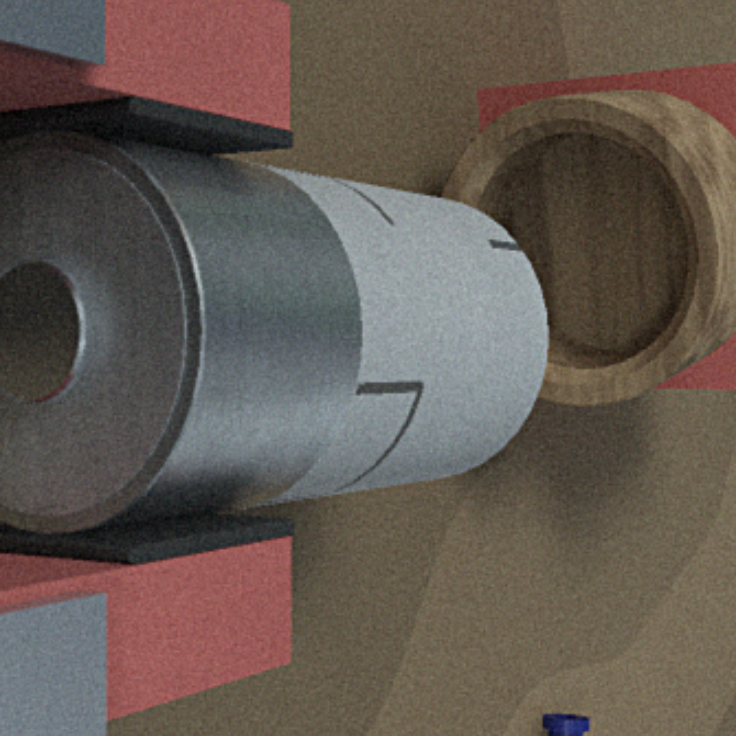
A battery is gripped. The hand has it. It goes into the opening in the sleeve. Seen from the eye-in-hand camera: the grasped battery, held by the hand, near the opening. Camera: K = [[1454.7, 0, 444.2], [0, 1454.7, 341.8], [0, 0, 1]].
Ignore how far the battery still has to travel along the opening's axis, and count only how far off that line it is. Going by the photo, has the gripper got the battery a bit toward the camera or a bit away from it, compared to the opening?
A bit away from the camera, 1 mm.

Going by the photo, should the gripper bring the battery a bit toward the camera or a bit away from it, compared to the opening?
A bit toward the camera, 1 mm.

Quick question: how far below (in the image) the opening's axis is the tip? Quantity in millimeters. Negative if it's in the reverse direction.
4

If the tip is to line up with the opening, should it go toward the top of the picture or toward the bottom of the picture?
Up
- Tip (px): (422, 338)
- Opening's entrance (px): (569, 254)
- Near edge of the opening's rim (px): (676, 216)
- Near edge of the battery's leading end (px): (544, 297)
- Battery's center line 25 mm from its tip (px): (299, 336)
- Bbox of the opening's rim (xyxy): [463, 133, 684, 370]
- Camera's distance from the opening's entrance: 20.8 cm
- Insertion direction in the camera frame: [0.48, -0.19, 0.86]
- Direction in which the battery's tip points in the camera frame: [0.49, 0.01, 0.87]
